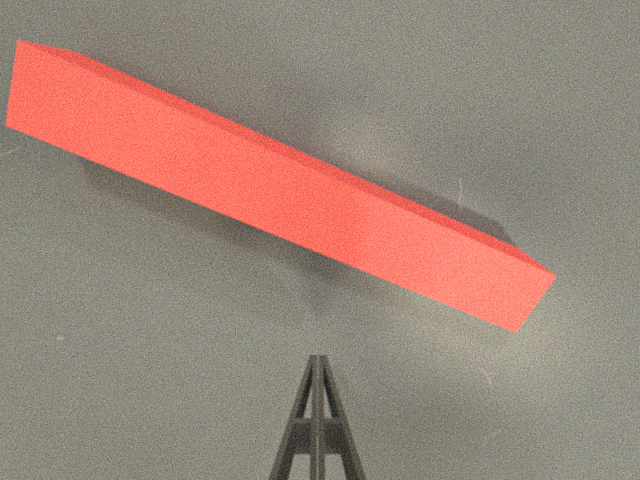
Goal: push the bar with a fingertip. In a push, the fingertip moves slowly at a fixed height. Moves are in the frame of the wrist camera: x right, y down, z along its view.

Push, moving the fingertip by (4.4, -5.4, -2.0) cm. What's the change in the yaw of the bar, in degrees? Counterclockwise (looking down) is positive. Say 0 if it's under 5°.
26
